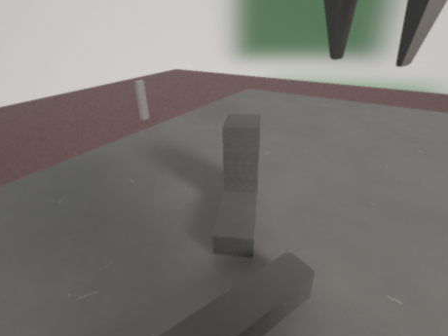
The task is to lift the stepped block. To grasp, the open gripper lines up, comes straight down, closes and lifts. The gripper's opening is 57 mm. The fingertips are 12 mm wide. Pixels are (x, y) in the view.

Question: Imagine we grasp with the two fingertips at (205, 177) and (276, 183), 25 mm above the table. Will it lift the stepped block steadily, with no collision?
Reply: Yes.
